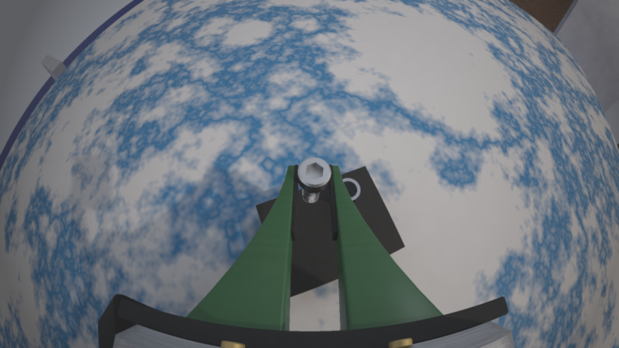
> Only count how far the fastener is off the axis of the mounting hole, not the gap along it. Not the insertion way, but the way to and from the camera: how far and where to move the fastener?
9 mm farther from the camera
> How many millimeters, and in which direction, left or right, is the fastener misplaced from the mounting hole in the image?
17 mm, left
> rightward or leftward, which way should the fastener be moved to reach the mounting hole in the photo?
rightward
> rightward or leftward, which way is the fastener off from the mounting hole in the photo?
leftward
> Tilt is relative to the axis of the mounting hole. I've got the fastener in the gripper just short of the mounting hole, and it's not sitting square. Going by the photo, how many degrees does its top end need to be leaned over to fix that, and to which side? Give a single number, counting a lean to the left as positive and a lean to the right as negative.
2°
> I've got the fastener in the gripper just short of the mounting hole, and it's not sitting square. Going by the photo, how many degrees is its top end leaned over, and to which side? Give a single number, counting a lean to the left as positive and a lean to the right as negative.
-2°
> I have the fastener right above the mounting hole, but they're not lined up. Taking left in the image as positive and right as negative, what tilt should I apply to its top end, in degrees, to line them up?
2°
